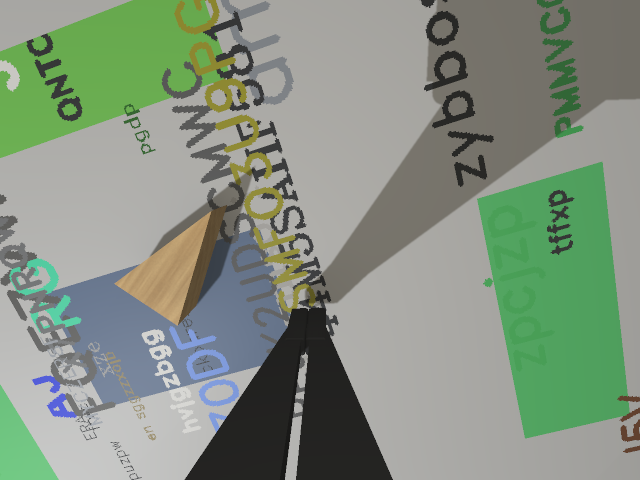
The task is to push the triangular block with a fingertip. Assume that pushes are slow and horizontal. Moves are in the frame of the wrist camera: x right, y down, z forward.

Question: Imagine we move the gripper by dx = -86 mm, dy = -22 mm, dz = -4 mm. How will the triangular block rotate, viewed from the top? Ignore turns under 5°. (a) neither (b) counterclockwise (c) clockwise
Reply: c
